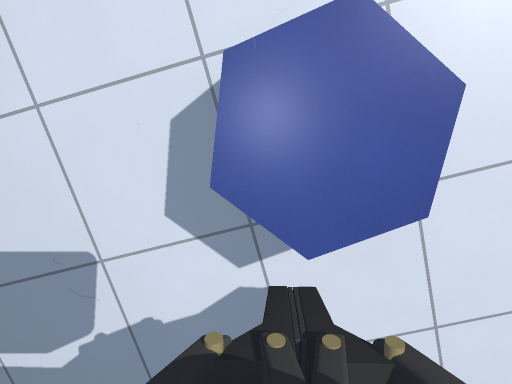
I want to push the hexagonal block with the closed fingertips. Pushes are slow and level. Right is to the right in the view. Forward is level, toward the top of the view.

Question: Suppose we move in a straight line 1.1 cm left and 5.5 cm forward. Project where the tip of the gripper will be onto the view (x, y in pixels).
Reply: (259, 146)

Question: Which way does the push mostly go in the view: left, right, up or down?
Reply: up

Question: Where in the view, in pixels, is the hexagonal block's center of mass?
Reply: (321, 134)

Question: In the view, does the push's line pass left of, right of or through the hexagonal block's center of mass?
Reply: Left of it

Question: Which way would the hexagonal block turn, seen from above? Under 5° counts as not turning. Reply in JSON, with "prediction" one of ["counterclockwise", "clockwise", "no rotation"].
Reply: {"prediction": "clockwise"}
